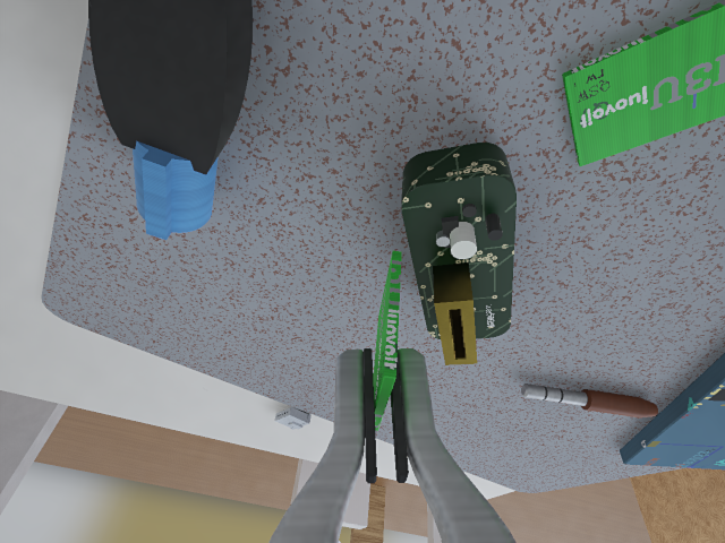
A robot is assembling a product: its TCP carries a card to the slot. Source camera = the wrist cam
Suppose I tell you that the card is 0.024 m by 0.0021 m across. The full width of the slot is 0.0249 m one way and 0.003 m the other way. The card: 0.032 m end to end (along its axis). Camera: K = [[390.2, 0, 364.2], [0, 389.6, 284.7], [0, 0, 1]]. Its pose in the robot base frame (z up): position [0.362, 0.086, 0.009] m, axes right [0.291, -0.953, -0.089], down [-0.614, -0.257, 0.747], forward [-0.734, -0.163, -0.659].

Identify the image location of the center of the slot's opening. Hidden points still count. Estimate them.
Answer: (457, 336)
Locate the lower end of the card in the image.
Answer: (389, 285)
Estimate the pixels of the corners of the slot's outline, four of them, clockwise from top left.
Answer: (448, 310), (460, 309), (465, 358), (455, 359)
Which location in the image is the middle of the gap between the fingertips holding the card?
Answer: (379, 353)
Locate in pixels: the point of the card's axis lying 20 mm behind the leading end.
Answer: (384, 354)
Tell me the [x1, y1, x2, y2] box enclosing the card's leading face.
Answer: [378, 249, 401, 315]
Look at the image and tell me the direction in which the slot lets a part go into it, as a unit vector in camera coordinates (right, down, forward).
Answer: [0.09, -0.75, 0.66]
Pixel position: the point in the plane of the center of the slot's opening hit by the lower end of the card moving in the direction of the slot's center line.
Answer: (389, 281)
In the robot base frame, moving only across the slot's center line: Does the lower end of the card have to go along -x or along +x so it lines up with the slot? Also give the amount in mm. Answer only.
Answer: 15 mm -x
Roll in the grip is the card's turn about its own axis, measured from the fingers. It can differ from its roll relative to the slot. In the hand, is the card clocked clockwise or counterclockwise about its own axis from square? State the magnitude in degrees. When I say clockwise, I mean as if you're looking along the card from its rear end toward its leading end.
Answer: 6° clockwise
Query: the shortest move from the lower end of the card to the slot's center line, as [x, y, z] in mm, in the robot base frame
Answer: [-14.7, -26.2, 0.0]
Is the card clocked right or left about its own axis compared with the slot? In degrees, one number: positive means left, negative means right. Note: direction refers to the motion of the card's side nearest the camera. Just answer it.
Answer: -20
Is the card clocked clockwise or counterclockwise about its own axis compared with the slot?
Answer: clockwise
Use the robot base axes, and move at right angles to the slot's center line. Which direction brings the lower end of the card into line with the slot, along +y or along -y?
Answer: -y
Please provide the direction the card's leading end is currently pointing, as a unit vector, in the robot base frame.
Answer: [-0.01, -0.01, -1.00]
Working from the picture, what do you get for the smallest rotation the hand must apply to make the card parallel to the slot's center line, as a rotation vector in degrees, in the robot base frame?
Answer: [1, -1, 0]
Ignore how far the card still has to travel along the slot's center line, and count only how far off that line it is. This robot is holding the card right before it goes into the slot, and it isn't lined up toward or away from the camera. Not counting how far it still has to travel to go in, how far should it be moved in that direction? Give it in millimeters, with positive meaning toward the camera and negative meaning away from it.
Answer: -24 mm
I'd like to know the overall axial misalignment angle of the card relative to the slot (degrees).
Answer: 1
